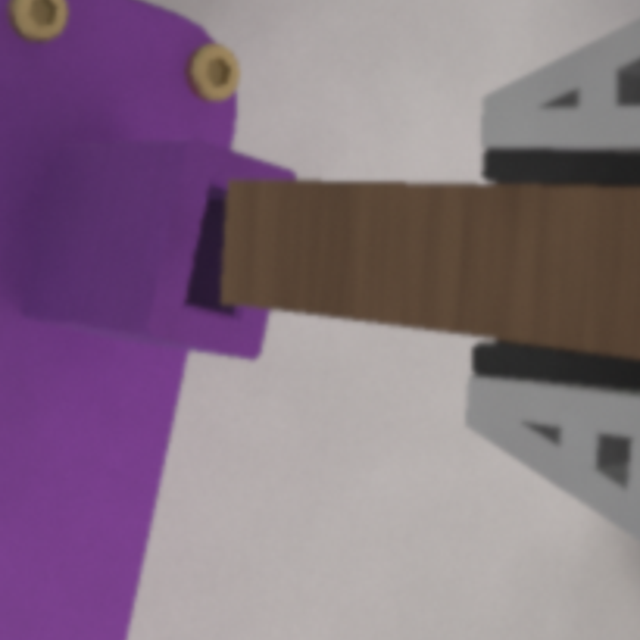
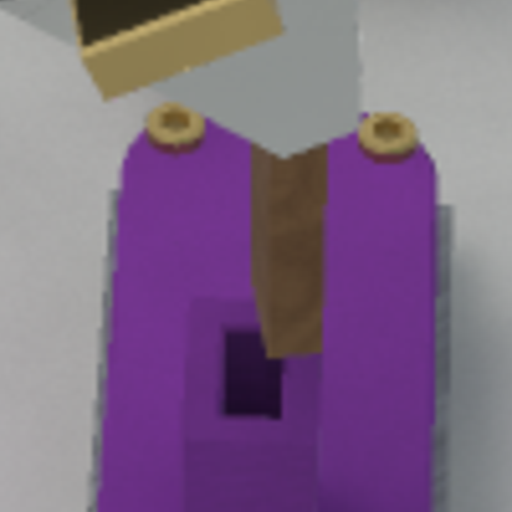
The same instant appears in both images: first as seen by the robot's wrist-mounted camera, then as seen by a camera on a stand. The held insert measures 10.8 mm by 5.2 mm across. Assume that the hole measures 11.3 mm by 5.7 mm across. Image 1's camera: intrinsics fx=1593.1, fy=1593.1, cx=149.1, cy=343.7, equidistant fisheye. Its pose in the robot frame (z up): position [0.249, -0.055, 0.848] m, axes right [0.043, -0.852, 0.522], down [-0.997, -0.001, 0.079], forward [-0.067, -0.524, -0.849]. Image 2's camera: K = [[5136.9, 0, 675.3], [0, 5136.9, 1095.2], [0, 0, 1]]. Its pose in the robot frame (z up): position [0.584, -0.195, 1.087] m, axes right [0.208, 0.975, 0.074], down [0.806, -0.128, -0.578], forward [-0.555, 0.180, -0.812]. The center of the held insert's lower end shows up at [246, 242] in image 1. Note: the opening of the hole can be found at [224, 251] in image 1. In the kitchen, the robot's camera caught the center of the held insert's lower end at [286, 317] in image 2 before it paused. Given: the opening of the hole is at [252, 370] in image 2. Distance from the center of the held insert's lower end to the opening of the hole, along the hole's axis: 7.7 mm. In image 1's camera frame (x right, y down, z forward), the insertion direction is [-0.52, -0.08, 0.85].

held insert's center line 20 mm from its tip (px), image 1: [394, 253]
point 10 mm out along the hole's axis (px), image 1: [289, 254]
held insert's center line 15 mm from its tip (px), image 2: [288, 200]
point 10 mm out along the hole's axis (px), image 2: [253, 296]
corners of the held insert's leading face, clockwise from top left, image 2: [249, 279], [304, 274], [322, 355], [267, 360]
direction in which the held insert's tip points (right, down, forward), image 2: [-0.07, 0.59, 0.80]
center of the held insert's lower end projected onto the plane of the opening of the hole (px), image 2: [285, 373]
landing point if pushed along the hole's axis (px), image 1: [198, 240]
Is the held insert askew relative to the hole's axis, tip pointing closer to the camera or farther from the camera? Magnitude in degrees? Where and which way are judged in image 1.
0°
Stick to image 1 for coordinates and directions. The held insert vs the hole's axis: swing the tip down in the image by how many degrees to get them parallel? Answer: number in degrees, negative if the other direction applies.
1
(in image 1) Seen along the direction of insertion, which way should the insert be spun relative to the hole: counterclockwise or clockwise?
It should be spun clockwise.
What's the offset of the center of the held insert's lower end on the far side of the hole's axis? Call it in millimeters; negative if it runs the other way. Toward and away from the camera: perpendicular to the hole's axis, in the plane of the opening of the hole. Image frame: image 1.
-3.0
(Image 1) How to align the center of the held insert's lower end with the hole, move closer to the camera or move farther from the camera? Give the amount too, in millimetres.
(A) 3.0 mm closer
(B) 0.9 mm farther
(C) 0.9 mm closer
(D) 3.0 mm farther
D
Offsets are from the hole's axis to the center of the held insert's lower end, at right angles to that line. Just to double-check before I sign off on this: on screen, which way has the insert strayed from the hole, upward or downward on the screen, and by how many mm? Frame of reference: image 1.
Upward, 0.9 mm
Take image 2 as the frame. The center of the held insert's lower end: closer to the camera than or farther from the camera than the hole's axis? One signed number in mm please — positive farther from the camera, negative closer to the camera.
-0.4
